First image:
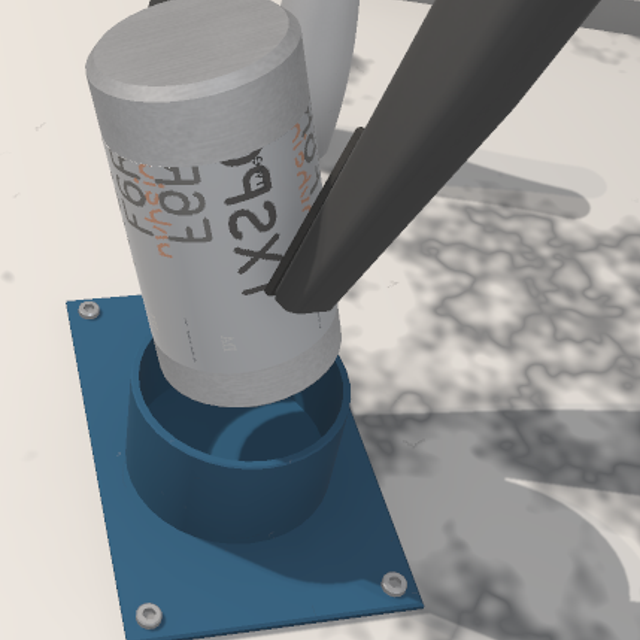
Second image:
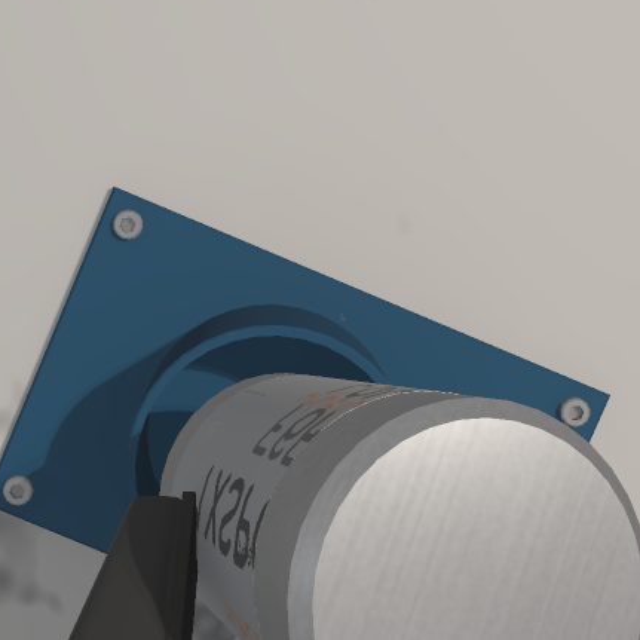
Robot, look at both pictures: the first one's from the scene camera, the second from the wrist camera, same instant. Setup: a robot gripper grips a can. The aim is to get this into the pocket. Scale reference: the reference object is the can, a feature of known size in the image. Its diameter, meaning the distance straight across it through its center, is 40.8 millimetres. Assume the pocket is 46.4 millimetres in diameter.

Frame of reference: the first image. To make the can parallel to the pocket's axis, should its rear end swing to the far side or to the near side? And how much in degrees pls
5 degrees to the near side
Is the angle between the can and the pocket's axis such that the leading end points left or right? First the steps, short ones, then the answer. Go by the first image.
Leading end at [250, 350]
50 mm back along its center line: [213, 160]
If it were straight, that would be at [280, 176]
The difference has a component of 68.6 px left
At about 5.1 px/mm, that's 68.6 / 5.1 = 13.5 mm
Its rear end leans asin(13.5 / 50) = 16° that way, so its leading end points right
=> Right
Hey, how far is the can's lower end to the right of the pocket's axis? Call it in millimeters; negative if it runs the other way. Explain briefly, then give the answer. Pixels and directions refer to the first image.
Leading end at [250, 350], pocket at [241, 379]
Gap along the axis ≈ 7.1 mm
Pushed straight in, it lands at [246, 371]
Its miss has a component of 4.5 px right
Scale that way ≈ 4.43 px/mm
Offset = 4.5 / 4.43 = 1.0 mm
=> 1.0
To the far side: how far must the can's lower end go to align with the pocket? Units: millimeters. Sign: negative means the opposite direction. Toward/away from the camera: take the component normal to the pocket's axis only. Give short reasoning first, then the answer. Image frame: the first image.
The first image: leading end at [250, 350], pocket at [241, 379]
The second image: leading end at [279, 497], pocket at [271, 471]
Let g be the gap along the axis, d the offset away from the first image's camera, and s the offset to the right in the first image
s ≈ 1.0 mm
In the first image it looks 6.6 mm out along the axis: 0.67 g + 0.75 d = 6.6
In the second image it looks 1.0 mm across the axis (right is positive): 0.68 d - 0.74 s = 1.0
Solving: g = 7.0 mm, d = 2.6 mm
=> -2.6
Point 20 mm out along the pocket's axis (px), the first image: [251, 317]
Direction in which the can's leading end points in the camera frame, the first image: [0.19, 0.78, 0.60]
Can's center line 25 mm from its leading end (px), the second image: [326, 521]
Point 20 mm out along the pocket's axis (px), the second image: [274, 505]
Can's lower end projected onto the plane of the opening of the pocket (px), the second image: [278, 485]
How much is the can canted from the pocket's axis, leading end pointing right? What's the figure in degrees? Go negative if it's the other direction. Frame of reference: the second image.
-15
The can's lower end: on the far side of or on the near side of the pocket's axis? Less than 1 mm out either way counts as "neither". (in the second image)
Far side
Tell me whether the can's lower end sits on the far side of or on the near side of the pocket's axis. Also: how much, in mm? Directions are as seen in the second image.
2.6 mm to the far side
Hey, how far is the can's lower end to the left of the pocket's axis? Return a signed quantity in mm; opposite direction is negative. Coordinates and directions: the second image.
-0.9
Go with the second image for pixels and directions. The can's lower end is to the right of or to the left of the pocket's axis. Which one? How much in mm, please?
0.9 mm right
